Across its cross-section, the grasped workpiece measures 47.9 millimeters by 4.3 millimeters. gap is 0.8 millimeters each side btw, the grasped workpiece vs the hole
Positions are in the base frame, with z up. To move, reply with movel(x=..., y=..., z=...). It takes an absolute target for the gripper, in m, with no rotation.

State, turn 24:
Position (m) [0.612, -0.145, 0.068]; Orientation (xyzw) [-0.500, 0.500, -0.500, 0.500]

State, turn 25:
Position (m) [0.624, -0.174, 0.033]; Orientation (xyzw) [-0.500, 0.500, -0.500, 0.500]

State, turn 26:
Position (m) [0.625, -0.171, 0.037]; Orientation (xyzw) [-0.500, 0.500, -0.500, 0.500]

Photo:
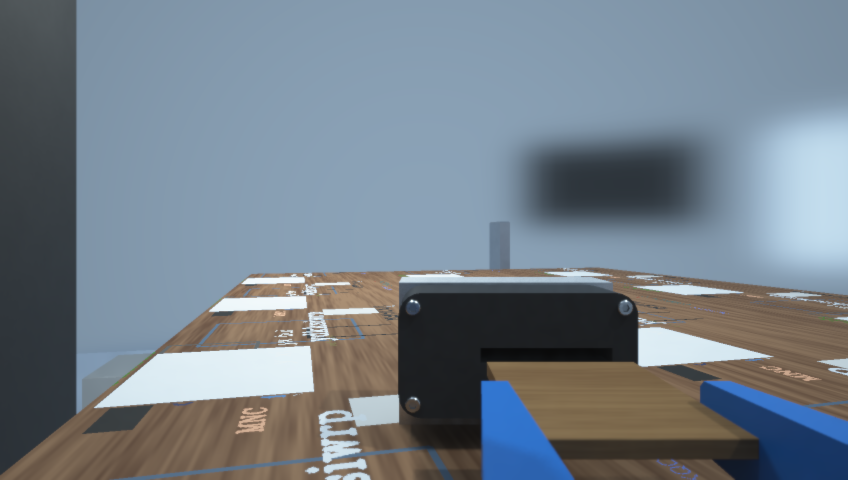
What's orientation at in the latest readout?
[-0.500, 0.500, -0.500, 0.500]
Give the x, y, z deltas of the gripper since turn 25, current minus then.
[0.001, 0.003, 0.004]
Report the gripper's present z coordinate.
0.037 m
